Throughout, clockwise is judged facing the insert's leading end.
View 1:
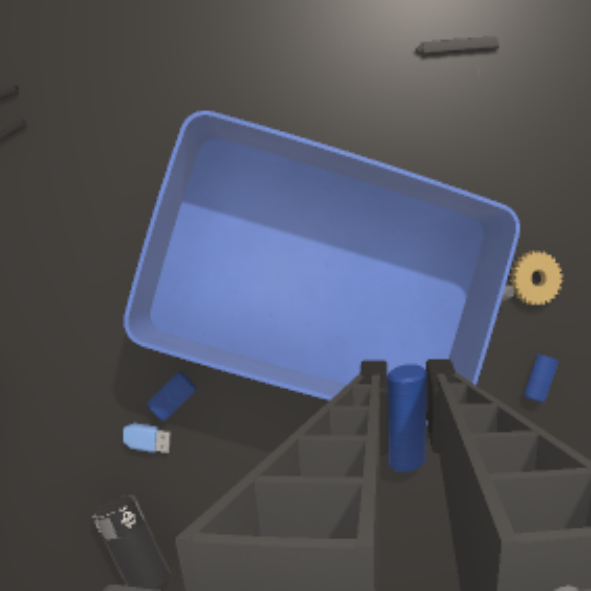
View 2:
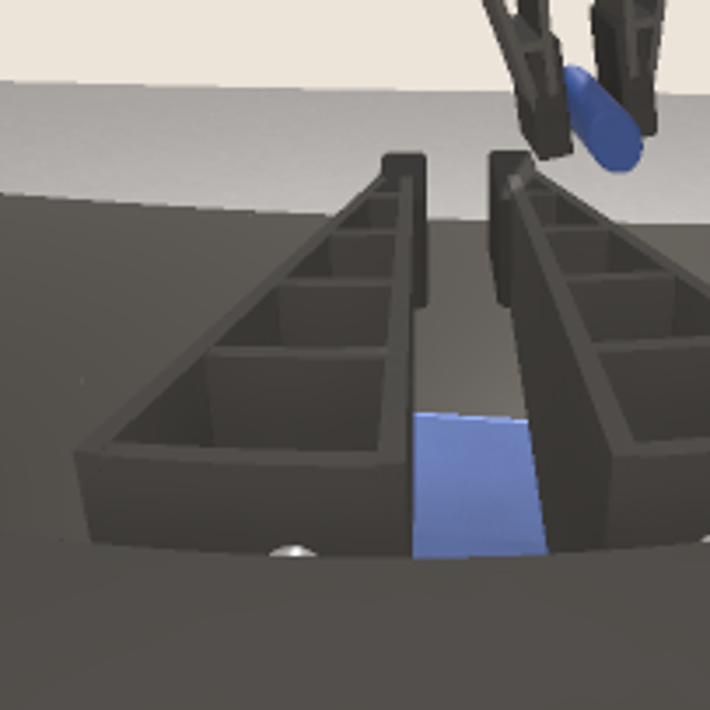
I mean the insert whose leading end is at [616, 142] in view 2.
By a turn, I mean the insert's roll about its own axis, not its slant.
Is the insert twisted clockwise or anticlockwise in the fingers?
Anticlockwise

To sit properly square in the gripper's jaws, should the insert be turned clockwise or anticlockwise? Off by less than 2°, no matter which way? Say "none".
Clockwise
